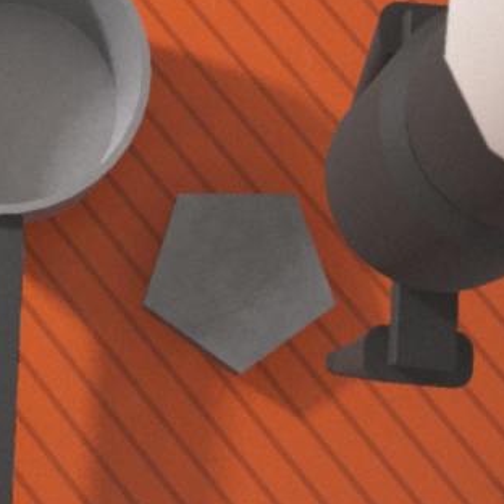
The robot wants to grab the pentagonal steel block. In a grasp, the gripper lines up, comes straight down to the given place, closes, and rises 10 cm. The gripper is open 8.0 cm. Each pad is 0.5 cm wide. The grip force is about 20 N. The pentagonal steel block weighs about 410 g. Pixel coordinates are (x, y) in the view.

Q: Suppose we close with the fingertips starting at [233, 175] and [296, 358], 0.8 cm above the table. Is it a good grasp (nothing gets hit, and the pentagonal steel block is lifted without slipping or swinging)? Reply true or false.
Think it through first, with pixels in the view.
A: Way in: clear.
The fingers overlap it by 0.5 cm from their tips.
Width at the pads: 6.2 cm
Once gripped, the pads press on it about 20° from head-on.
Weight: about 410 g
Center of mass: [235, 276], 1.2 cm horizontally from the middle of where it's gripped
The pads can hold that.
Answer: true
